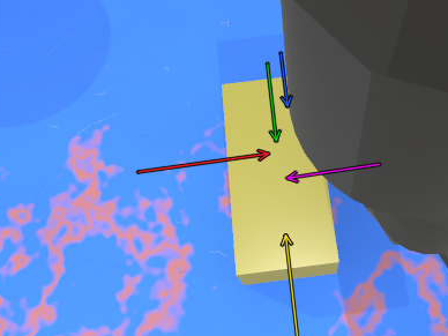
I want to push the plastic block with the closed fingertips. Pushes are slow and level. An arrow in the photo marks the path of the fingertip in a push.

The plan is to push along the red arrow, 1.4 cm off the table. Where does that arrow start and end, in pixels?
From (138, 172) to (268, 153)

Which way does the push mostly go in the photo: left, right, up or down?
right

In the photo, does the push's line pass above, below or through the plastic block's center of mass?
Above it

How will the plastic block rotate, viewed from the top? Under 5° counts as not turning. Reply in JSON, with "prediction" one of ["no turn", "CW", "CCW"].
{"prediction": "CW"}
